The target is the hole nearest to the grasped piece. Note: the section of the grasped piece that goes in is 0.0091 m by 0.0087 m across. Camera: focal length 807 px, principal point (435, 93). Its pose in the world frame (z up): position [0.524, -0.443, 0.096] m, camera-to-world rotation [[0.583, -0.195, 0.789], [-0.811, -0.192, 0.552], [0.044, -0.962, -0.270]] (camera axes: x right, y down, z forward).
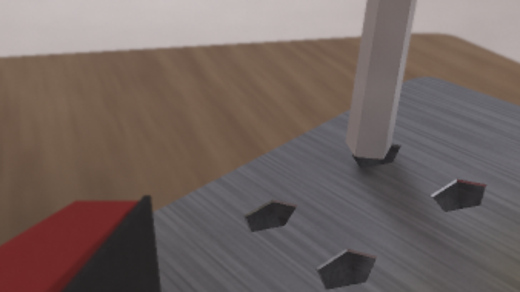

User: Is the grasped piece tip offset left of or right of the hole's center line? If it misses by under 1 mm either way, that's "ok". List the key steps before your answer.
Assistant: Tip at (368, 149), hole at (376, 154)
Gap along the axis ≈ 1.6 mm
Pushed straight in, it lands at (369, 155)
Its miss has a component of 6.8 px left
Scale that way ≈ 5.04 px/mm
Offset = 6.8 / 5.04 = 1.3 mm
Answer: Left
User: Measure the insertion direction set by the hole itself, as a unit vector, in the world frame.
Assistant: [0.28, -0.07, -0.96]
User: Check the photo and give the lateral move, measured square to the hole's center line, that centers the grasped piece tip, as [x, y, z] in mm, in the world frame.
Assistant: [0.9, -1.0, 0.3]
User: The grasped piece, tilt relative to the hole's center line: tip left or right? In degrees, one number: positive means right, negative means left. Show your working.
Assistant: Tip at (368, 149)
30 mm back along its center line: (391, 7)
If it were straight, that would be at (333, 9)
The difference has a component of 56.7 px right
At about 5.48 px/mm, that's 56.7 / 5.48 = 10.3 mm
Its tail end leans asin(10.3 / 30) = 20° that way, so its tip points left
Answer: -20
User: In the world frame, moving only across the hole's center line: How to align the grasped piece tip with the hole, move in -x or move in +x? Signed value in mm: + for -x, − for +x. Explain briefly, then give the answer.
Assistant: Move right ≈ 1.4 mm, along [0.68, -0.69, 0.25]
Move away from the camera ≈ 0.0 mm, along [0.68, 0.72, 0.14]
x: 1.4 × 0.68 + 0.0 × 0.68 = 1.0 mm
Answer: -1.0
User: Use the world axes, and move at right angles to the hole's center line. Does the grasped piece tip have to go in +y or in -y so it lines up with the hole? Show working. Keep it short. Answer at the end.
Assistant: Move right ≈ 1.4 mm, along [0.68, -0.69, 0.25]
Move away from the camera ≈ 0.0 mm, along [0.68, 0.72, 0.14]
y: 1.4 × -0.69 + 0.0 × 0.72 = -1.0 mm
Answer: -y
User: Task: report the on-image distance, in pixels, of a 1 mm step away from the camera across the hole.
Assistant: 2.4
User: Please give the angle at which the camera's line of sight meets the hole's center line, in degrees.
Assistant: 61
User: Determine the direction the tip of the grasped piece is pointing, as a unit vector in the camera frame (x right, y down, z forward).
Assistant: [-0.18, 0.89, 0.42]
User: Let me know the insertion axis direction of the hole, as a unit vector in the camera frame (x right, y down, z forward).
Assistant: [0.18, 0.88, 0.44]
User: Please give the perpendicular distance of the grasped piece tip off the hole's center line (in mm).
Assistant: 1.4
